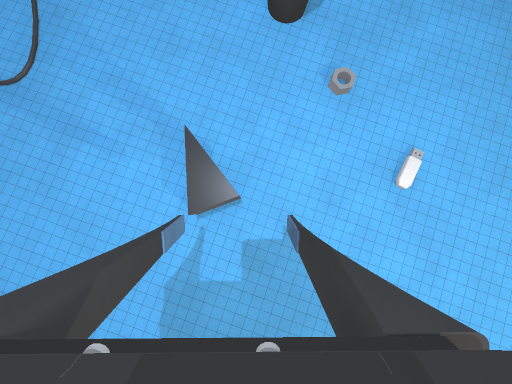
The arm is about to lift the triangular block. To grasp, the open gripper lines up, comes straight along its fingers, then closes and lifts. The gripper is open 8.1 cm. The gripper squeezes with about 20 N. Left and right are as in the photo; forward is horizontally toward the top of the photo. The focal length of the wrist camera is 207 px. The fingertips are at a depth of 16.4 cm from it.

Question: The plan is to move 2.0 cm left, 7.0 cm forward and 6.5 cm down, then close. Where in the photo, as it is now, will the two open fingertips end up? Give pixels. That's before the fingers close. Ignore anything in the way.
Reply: (187, 157) and (259, 157)

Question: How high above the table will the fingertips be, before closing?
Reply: 1.1 cm

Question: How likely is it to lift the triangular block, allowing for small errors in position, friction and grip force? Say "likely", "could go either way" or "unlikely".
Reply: likely
